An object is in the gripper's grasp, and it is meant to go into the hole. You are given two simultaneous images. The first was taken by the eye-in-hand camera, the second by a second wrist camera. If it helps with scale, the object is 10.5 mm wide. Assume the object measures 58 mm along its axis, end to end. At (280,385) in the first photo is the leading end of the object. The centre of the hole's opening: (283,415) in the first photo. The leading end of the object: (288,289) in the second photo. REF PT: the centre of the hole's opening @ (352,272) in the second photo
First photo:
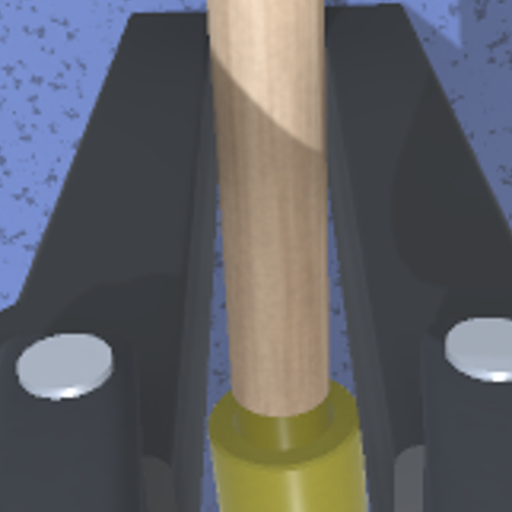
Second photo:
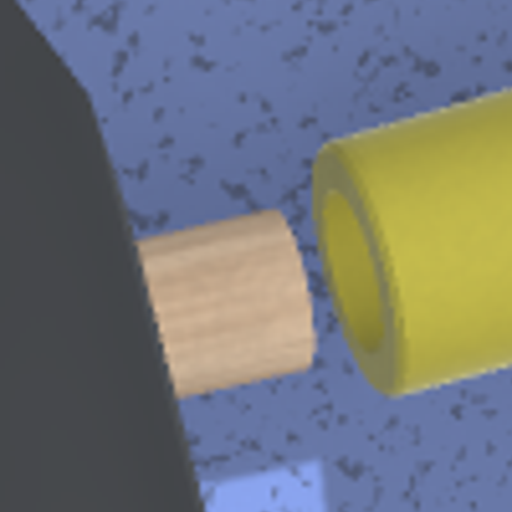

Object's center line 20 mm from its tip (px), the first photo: (274,222)
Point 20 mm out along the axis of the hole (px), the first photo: (267,259)
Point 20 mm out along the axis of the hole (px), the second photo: (46,359)
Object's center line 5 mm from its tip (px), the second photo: (211,307)
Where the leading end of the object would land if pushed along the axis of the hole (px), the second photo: (351,272)
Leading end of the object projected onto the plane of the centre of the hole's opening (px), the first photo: (283,414)
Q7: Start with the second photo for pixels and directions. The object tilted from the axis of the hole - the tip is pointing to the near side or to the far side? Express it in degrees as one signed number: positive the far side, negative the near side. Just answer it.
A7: 1.1
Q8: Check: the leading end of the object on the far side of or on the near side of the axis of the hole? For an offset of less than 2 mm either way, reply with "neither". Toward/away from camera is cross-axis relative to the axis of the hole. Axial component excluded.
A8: neither
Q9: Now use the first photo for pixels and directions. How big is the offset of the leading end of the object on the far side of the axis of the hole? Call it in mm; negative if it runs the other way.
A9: 0.2
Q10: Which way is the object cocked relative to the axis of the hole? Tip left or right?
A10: Left
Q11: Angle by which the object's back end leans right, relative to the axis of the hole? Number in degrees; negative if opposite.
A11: 3.1
